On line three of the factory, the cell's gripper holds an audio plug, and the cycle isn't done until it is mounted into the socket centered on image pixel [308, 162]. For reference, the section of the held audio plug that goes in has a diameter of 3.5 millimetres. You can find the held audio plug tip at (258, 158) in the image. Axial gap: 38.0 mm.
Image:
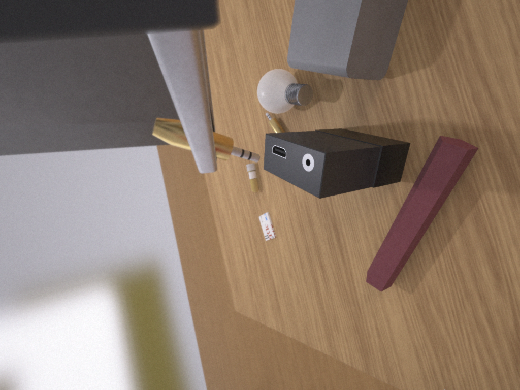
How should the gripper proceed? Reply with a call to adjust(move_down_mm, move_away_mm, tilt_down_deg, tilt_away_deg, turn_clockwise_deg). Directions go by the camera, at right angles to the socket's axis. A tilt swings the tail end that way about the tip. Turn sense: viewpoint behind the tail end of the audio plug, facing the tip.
adjust(4.6, 13.0, 21, -3, 0)
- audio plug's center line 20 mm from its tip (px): (214, 144)
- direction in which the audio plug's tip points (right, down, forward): [0.86, 0.21, 0.46]
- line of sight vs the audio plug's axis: 65.1 degrees
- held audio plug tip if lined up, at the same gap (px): (246, 170)
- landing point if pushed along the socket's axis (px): (324, 151)
